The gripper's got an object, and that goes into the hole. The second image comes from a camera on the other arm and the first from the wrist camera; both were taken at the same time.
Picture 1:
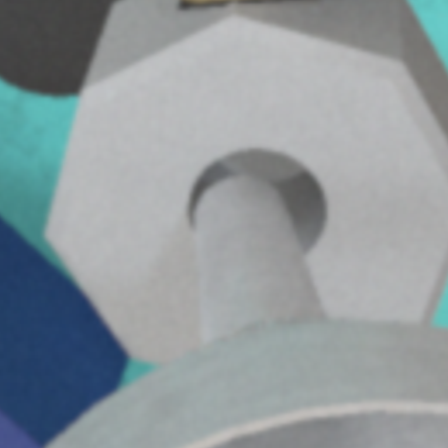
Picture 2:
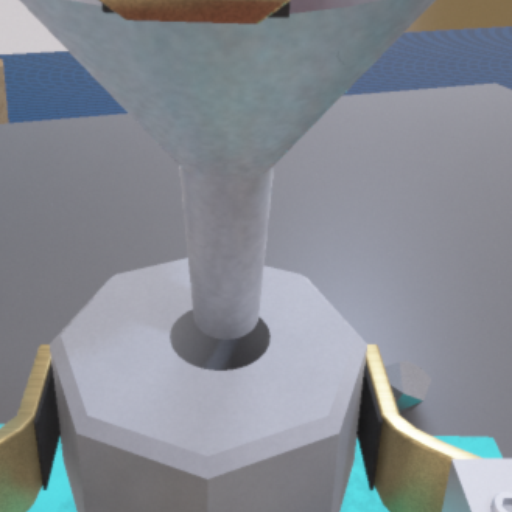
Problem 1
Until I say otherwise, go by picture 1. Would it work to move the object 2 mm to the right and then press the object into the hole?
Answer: No. Swing the object's back end 9° to the left, pivoting on its tip. Then make that move, and push it straight in.

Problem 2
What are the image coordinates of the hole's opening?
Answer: [257, 210]

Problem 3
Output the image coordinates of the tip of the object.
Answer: [240, 217]

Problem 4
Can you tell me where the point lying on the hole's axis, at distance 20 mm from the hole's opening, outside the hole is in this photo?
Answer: [247, 302]

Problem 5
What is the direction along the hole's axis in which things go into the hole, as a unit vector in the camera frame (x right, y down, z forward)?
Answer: [0.00, -0.41, 0.91]

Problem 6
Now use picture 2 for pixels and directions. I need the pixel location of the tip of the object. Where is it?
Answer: [226, 313]

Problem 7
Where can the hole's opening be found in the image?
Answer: [220, 335]

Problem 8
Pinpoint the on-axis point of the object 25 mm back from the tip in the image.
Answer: [226, 195]

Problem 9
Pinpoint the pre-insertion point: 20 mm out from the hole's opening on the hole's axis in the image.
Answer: [220, 231]

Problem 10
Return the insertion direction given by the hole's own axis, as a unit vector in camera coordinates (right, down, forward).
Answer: [0.00, 0.91, 0.41]

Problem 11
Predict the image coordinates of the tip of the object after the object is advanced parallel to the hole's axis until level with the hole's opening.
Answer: [225, 328]

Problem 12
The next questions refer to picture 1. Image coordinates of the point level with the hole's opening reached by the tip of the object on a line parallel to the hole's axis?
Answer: [242, 204]

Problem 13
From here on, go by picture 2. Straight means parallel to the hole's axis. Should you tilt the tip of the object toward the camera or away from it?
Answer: toward

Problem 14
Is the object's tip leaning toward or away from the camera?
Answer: It's leaning away from the camera.

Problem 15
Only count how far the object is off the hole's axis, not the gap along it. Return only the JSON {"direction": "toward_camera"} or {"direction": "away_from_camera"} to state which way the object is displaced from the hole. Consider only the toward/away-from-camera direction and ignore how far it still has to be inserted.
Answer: {"direction": "away_from_camera"}

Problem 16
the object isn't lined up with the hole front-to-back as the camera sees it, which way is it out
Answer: back, away from the camera
